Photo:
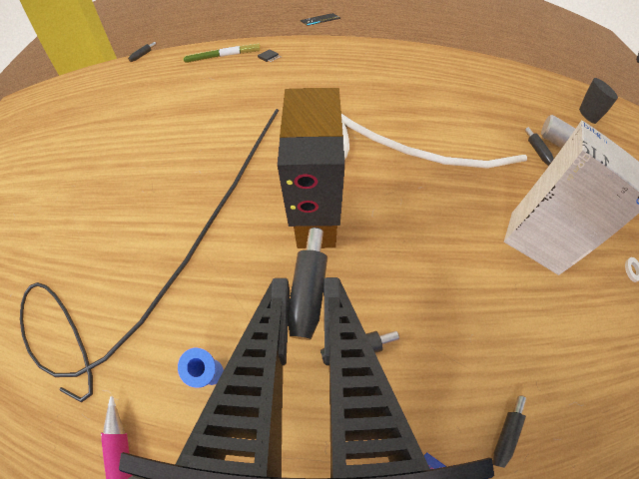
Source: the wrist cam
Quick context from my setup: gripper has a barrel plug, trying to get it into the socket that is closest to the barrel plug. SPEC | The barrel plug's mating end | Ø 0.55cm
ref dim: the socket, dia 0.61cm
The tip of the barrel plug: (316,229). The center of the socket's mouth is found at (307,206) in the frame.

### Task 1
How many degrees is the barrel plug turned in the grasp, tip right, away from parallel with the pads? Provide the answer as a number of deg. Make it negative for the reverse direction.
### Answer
8
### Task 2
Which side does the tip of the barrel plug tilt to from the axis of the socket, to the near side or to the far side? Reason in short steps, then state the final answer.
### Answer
If it were straight, the barrel plug would be seen about 60° from end-on
It's seen about 64° from end-on
Its rear end leans 64 - 60 = 4° to the far side, so its tip points to the near side
Answer: Near side
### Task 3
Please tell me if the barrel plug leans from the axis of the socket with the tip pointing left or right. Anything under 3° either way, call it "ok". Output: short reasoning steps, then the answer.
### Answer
Tip at (316,229)
30 mm back along its center line: (305,305)
If it were straight, that would be at (316,305)
The difference has a component of 11.7 px left
At about 2.88 px/mm, that's 11.7 / 2.88 = 4.1 mm
Its rear end leans asin(4.1 / 30) = 8° that way, so its tip points right
Answer: Right
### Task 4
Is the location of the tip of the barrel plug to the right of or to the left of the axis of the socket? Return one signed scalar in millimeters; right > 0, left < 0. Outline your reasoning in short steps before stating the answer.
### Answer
Tip at (316,229), socket at (307,206)
Gap along the axis ≈ 10.5 mm
Pushed straight in, it lands at (316,206)
Its miss has a component of 8.5 px right
Scale that way ≈ 2.5 px/mm
Offset = 8.5 / 2.5 = 3.4 mm
Answer: 3.4
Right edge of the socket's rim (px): (315,206)
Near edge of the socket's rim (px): (307,202)
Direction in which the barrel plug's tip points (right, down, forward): [0.13, -0.90, 0.41]
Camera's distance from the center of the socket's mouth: 12.9 cm
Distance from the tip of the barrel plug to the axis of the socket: 3.4 mm
